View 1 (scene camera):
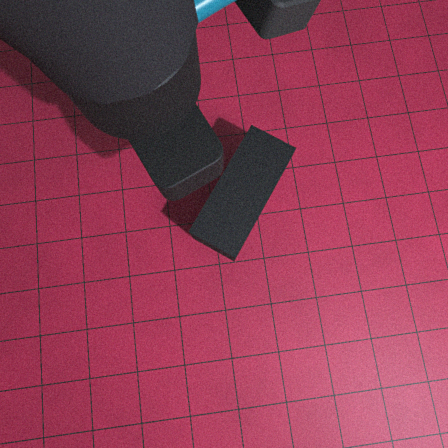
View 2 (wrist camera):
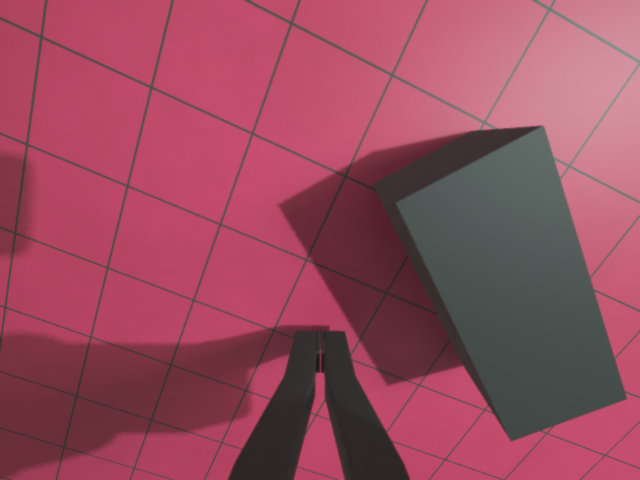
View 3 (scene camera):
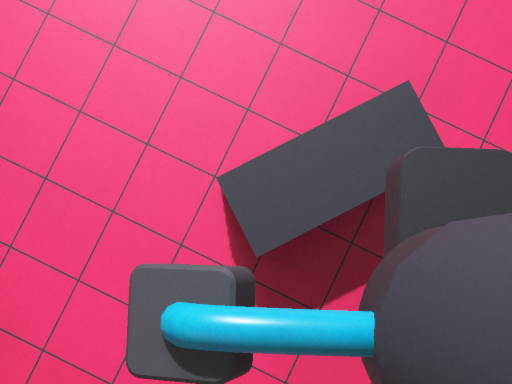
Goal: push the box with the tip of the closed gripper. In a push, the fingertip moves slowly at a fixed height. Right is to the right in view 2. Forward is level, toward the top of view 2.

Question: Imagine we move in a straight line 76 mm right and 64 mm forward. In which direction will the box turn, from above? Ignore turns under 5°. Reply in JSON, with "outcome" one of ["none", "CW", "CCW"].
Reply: {"outcome": "CW"}

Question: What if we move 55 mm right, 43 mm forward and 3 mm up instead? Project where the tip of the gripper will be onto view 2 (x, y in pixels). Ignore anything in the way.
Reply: [453, 257]

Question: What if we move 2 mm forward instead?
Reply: [320, 336]
